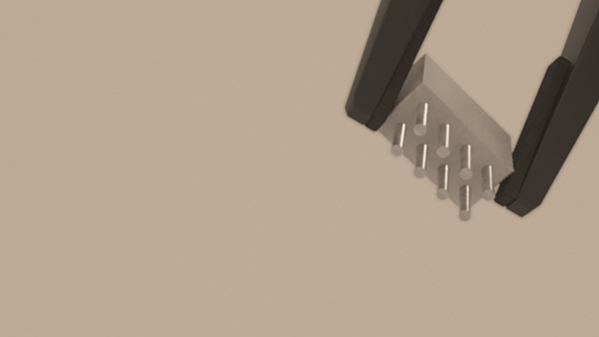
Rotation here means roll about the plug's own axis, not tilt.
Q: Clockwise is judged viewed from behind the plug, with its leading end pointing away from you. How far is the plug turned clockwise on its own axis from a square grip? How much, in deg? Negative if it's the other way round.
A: -14

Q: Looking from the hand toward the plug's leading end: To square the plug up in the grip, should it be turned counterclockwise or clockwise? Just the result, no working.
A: clockwise

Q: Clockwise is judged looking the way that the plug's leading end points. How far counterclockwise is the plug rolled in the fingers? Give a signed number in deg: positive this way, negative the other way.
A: 14

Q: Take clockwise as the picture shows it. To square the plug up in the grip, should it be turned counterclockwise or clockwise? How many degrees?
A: counterclockwise, 14°
